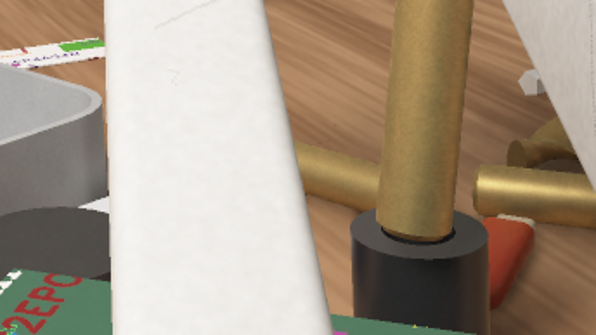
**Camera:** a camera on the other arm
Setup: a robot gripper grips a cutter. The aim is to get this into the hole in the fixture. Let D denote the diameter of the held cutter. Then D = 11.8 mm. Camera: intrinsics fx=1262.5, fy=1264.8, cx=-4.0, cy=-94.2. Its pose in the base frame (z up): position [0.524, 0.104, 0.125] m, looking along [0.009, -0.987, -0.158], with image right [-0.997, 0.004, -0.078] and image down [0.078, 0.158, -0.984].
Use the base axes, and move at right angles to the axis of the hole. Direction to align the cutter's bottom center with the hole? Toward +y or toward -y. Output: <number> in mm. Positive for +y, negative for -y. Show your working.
Move to the right ≈ 0.9 mm, along [-0.95, 0.30, 0.00]
Move away from the viewer ≈ 11.6 mm, along [-0.30, -0.95, 0.00]
y: 0.9 × 0.3 + 11.6 × -0.95 = -10.8 mm
So: -10.8
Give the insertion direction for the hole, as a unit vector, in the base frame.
[0.00, 0.00, -1.00]
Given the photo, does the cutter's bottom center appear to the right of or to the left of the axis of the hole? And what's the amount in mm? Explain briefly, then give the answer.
Bottom at (412, 230), hole at (418, 230)
Gap along the axis ≈ 4.9 mm
Pushed straight in, it lands at (413, 259)
Its miss has a component of 5.5 px to the left
Scale that way ≈ 6.32 px/mm
Offset = 5.5 / 6.32 = 0.9 mm
So: 0.9 mm left
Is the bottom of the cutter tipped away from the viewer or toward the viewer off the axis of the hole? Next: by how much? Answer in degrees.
6° toward
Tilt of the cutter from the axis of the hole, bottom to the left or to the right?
left
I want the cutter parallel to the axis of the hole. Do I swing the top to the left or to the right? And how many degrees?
7° left
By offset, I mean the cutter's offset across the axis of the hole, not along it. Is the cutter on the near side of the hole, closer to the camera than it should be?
Yes
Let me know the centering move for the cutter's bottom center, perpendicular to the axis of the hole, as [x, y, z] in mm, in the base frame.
[-4.4, -10.8, 0.0]
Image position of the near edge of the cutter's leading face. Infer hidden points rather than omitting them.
(413, 240)
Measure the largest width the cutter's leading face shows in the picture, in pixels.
61
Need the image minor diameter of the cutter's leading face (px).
18
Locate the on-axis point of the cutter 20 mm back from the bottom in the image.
(424, 109)
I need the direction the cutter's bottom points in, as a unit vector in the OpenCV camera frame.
[-0.06, 0.99, 0.09]
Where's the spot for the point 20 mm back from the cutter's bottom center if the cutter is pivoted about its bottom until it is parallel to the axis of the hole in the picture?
(409, 112)
